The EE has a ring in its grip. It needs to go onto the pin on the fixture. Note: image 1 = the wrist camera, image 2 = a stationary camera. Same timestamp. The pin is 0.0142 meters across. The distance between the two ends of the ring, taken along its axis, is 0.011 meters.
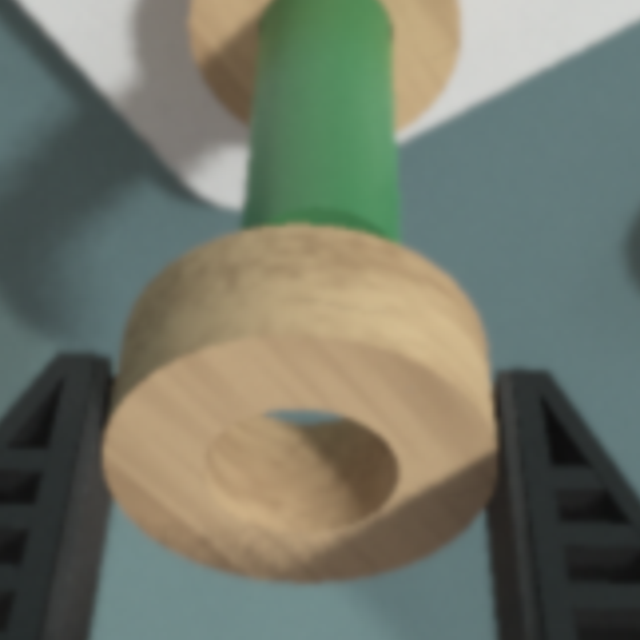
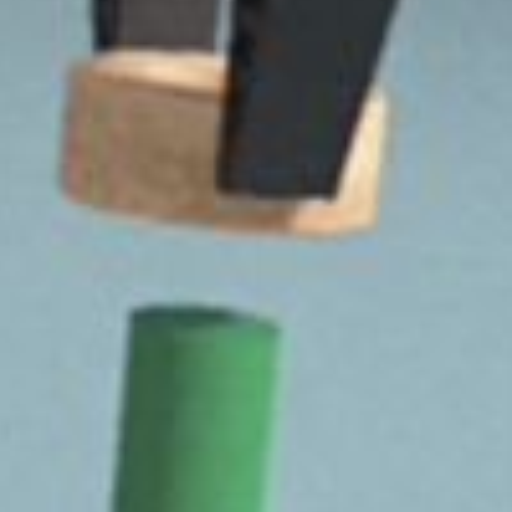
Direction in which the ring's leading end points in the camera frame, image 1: [0.00, -0.74, 0.67]
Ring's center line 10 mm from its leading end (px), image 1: (301, 459)
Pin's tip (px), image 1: (319, 272)
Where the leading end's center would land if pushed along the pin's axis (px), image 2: (202, 319)
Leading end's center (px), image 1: (305, 363)
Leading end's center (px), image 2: (213, 201)
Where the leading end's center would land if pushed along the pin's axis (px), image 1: (308, 271)
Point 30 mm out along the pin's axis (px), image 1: (311, 558)
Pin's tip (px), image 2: (205, 321)
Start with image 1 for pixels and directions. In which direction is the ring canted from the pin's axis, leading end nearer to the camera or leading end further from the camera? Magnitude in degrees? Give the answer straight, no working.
0°
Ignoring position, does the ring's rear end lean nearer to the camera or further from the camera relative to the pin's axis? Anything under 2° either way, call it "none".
none
